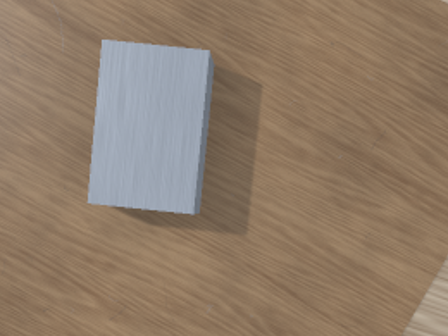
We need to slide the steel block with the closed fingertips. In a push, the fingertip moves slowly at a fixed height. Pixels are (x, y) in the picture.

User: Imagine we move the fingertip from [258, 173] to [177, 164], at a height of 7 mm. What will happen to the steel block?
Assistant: It slides, and turns clockwise by about 25° (seen from above).
